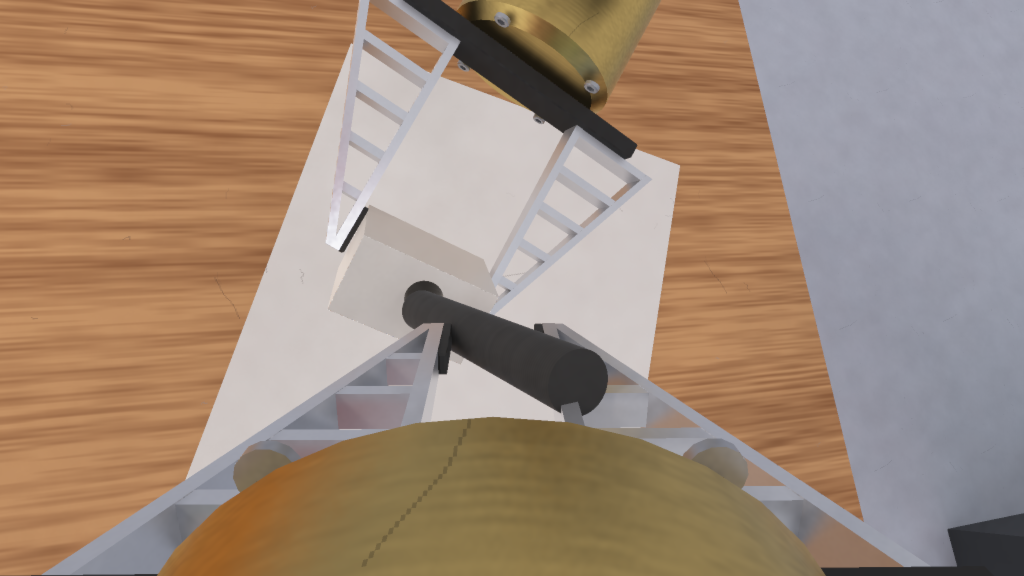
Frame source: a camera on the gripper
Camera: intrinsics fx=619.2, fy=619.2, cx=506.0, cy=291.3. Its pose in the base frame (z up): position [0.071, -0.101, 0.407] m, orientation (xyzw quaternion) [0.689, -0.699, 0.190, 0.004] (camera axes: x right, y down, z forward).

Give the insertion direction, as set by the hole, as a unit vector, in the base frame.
[0.59, -0.09, -0.80]

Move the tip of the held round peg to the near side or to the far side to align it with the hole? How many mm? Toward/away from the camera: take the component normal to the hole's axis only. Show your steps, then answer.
Tip at (421, 310), hole at (423, 299)
Gap along the axis ≈ 9.6 mm
Pushed straight in, it lands at (420, 297)
Its miss has a component of 2.3 px to the near side
Scale that way ≈ 3.25 px/mm
Offset = 2.3 / 3.25 = 0.7 mm
Final answer: Far side, 0.7 mm

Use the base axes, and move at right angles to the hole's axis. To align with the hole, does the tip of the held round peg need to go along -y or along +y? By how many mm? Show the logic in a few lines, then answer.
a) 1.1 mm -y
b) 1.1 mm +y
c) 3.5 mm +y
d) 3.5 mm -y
Move right ≈ 1.0 mm, along [0.08, -0.98, 0.16]
Move to the far side ≈ 0.7 mm, along [-0.80, -0.16, -0.58]
y: 1.0 × -0.98 + 0.7 × -0.16 = -1.1 mm
Final answer: a

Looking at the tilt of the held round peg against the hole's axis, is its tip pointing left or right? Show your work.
Tip at (421, 310)
50 mm back along its center line: (498, 345)
If it were straight, that would be at (430, 409)
The difference has a component of 73.5 px right
At about 5.07 px/mm, that's 73.5 / 5.07 = 14.5 mm
Its rear end leans asin(14.5 / 50) = 17° that way, so its tip points left
Final answer: Left

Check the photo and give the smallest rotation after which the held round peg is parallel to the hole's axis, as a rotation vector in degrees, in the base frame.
[-13, -15, -8]

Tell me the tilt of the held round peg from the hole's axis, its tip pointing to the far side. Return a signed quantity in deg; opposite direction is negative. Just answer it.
13

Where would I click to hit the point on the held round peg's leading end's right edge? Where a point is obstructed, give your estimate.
(440, 307)

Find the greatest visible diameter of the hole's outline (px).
39 px

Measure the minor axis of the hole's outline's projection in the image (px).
36 px

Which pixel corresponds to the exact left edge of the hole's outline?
(404, 301)

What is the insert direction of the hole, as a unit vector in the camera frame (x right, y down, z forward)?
[-0.16, -0.36, 0.92]

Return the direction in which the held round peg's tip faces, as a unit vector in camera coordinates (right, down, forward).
[-0.43, -0.11, 0.90]

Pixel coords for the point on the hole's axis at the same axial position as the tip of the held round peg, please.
(425, 312)
